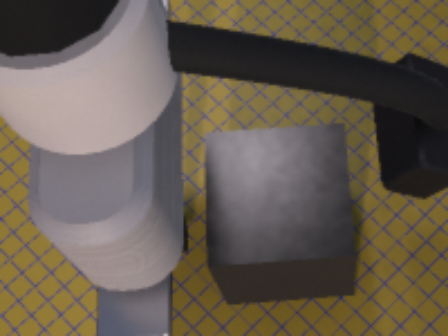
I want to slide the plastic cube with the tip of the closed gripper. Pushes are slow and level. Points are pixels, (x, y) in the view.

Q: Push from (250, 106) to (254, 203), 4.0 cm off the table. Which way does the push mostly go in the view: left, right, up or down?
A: down

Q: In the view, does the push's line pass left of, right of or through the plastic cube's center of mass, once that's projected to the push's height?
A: Left of it

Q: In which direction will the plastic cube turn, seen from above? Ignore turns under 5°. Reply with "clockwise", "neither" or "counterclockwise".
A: counterclockwise
